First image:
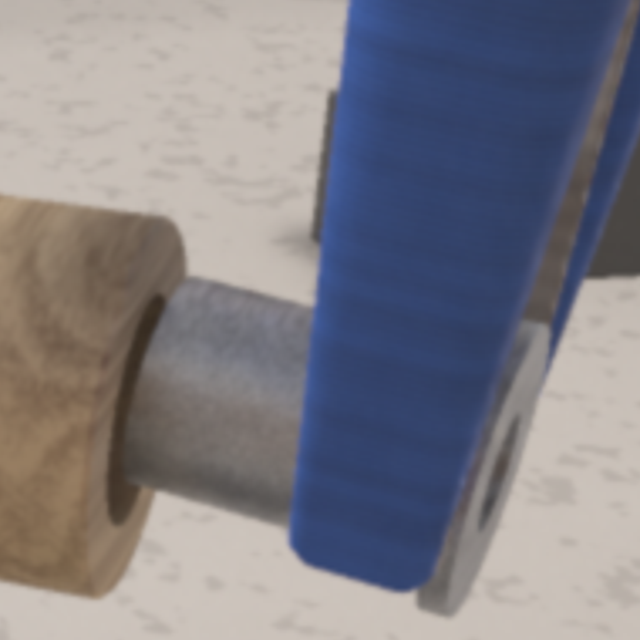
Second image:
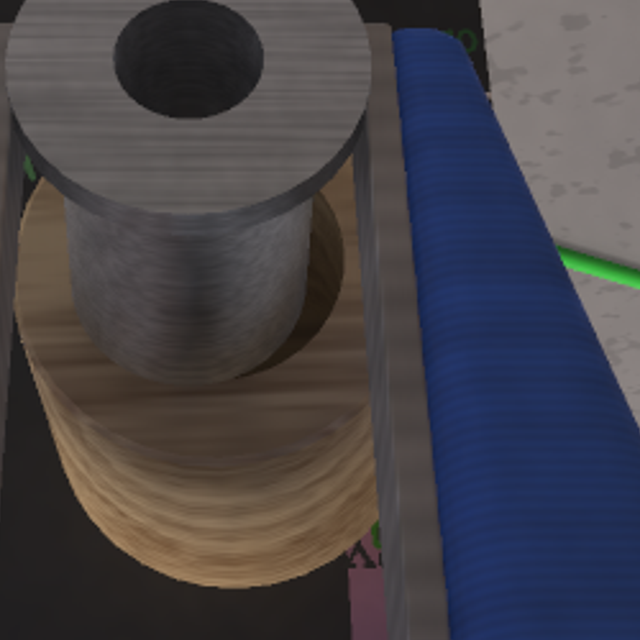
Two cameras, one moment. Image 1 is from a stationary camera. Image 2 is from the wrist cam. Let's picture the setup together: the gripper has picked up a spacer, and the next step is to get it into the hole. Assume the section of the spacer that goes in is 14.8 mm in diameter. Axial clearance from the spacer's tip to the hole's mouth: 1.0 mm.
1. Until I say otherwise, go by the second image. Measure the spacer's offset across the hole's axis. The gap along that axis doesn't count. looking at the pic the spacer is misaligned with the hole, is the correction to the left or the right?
to the right

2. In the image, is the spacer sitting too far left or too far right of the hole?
Left

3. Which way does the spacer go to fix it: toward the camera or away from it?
Away from the camera, 2 mm.

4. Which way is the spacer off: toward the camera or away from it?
Toward the camera, 2 mm.

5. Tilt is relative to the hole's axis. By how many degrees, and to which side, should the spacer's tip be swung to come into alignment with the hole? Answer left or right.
5 degrees, right

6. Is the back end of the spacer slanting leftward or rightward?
It slants rightward.

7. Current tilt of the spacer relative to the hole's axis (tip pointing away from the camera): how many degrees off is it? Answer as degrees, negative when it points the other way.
-5
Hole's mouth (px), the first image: (139,410)
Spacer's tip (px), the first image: (162,379)
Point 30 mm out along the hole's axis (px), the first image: (611,487)
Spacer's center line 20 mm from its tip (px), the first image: (461,463)
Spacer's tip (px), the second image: (188,277)
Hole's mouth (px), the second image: (217,257)
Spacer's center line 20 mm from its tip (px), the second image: (188,83)
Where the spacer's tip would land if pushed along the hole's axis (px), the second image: (189,284)
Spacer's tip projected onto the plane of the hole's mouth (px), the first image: (147,377)
